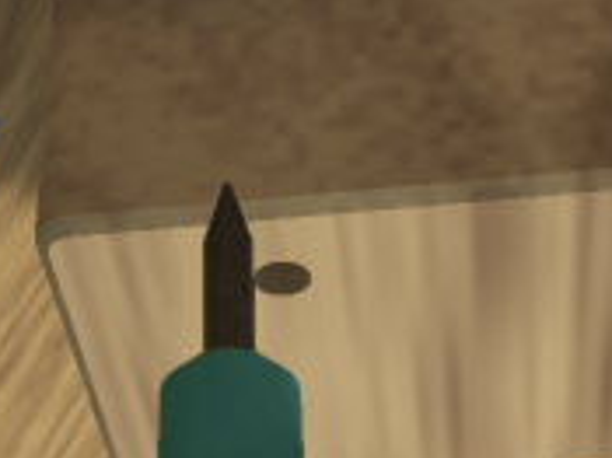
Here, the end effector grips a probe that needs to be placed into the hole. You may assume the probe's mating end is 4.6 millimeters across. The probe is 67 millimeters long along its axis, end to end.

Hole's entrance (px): (282, 279)
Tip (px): (227, 184)
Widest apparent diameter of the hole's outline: 59 px
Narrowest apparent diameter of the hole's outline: 35 px
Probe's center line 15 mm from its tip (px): (229, 318)
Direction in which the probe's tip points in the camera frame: [0.01, -0.76, 0.65]
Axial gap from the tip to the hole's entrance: 0.1 mm
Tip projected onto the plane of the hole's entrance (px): (227, 183)
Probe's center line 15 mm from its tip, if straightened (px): (229, 318)
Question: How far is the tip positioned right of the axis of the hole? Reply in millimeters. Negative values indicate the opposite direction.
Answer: -5.0
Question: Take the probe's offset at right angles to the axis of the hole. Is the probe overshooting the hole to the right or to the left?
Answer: left
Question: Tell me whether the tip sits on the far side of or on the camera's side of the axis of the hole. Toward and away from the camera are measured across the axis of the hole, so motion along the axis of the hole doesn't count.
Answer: Camera's side
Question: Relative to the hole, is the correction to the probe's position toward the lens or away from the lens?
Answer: Away from the lens
